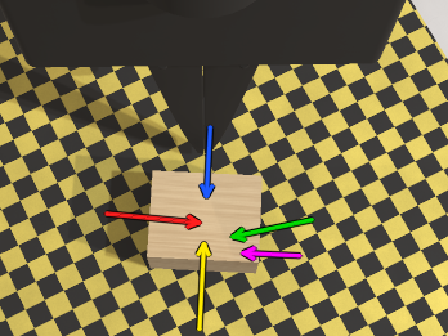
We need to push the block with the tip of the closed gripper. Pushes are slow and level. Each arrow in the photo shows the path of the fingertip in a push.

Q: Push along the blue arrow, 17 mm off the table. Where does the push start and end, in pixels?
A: From (210, 127) to (206, 196)

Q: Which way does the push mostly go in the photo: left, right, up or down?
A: down

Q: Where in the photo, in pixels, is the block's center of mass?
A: (205, 222)

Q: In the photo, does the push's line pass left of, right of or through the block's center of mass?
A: Through it

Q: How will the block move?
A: It slides along with almost no turn.
